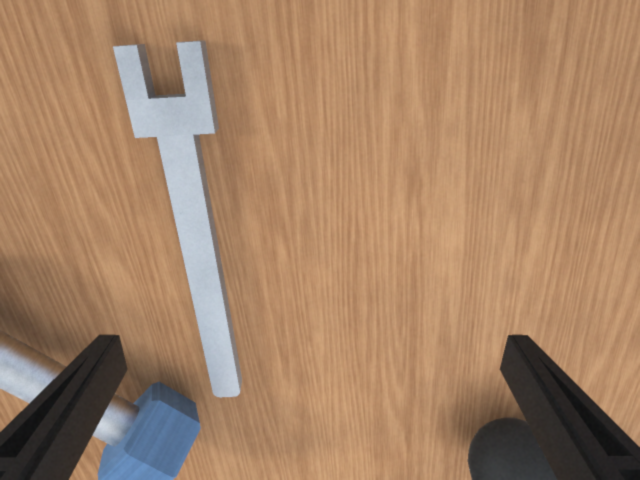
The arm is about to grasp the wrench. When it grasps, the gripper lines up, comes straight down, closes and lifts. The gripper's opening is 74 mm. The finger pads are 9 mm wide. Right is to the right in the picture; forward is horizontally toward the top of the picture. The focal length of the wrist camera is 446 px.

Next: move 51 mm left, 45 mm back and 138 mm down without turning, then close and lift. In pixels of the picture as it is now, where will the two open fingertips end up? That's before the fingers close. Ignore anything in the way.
(145, 241) and (288, 241)

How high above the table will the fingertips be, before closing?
6 mm

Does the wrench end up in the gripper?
Yes.

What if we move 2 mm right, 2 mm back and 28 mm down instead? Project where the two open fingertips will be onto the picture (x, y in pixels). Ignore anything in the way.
(178, 283) and (469, 284)

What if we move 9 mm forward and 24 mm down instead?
(155, 251) and (472, 252)
